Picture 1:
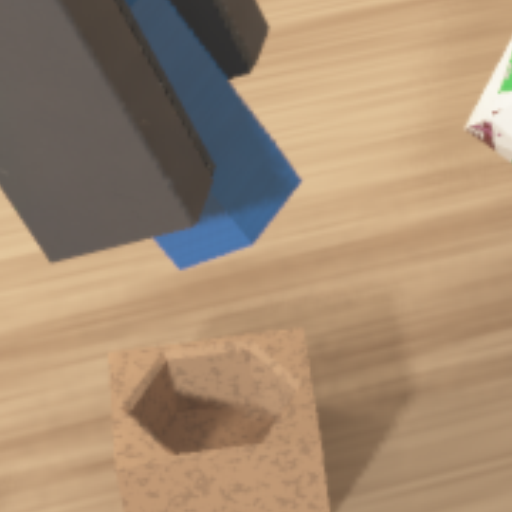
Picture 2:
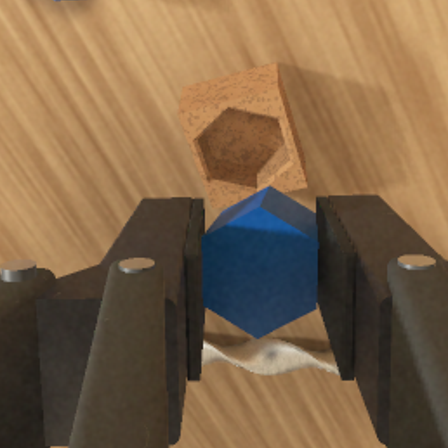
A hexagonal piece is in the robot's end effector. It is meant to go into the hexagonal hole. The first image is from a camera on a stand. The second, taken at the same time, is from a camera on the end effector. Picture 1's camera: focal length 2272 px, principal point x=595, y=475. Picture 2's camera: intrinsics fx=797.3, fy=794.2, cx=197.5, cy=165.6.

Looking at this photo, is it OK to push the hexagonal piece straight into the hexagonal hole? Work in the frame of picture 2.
Not yet. Swing the hexagonal piece's tail end 4 deg right and 26 deg farther from the camera, pivoting on its leading end. Turn it 16 deg counterclockwise, as seen from its tail end. Shift the hexagonal piece 5 mm left and 5 mm closer to the camera. Then slide it straight in.

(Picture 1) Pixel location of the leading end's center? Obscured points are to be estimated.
x=229, y=207

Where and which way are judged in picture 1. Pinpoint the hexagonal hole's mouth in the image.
x=212, y=396

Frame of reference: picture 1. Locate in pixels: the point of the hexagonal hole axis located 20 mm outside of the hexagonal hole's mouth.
x=192, y=281

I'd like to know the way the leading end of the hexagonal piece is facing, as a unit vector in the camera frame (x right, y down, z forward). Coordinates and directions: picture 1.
[0.45, 0.62, 0.65]

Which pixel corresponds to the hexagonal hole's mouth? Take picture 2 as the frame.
x=243, y=151

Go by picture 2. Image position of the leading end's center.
x=268, y=238

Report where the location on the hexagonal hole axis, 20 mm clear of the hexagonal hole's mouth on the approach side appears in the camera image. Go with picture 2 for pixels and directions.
x=242, y=198

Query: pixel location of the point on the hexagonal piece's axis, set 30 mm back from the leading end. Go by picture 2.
x=259, y=269

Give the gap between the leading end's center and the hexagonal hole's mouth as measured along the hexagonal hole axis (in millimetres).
28 mm

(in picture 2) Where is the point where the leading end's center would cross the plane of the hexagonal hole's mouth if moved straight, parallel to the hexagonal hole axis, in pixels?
x=267, y=168

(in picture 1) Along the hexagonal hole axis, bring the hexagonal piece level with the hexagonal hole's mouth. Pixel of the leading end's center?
x=254, y=371

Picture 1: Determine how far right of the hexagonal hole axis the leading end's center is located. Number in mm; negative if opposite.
6

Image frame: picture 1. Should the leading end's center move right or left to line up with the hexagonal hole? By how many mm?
Left, 6 mm
